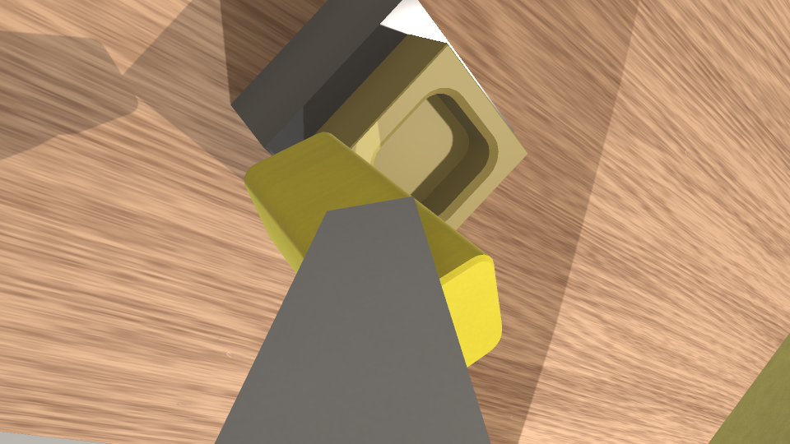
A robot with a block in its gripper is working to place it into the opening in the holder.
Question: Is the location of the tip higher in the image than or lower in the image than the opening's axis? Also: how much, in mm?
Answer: lower, 0.4 mm

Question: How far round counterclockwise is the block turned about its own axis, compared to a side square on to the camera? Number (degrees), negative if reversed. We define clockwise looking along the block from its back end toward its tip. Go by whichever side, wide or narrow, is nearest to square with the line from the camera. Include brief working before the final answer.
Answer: Across its tip, its midline runs from x=260, y=210 to x=341, y=168
Square to the camera, that would run from x=267, y=220 to x=335, y=157
So it's rolled about 19° clockwise
Answer: -19

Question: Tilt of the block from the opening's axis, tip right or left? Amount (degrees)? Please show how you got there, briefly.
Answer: Tip at x=301, y=188
10 mm back along its center line: x=317, y=205
If it were straight, that would be at x=312, y=202
The difference has a component of 4.9 px right
At about 3.97 px/mm, that's 4.9 / 3.97 = 1.2 mm
Its back end leans asin(1.2 / 10) = 7° that way, so its tip points left
Answer: left, 7°

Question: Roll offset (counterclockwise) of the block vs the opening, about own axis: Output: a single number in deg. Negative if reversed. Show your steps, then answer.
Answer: Across its tip, its midline runs from x=260, y=210 to x=341, y=168
Matched to the opening, that would run from x=270, y=223 to x=333, y=154
So it's rolled about 24° clockwise
Answer: -24

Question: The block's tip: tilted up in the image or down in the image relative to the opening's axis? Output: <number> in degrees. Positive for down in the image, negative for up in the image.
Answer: -6

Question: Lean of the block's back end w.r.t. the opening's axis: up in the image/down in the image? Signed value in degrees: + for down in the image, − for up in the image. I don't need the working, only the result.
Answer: 6

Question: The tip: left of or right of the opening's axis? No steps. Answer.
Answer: left

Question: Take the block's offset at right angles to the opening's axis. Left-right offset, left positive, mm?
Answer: 42.2 mm

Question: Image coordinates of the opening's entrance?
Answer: x=437, y=161

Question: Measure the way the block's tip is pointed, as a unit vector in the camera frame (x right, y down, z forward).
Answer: [-0.52, -0.45, 0.72]

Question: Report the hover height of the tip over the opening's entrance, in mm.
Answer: 4.0 mm

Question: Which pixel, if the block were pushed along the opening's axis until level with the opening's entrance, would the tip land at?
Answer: x=297, y=183
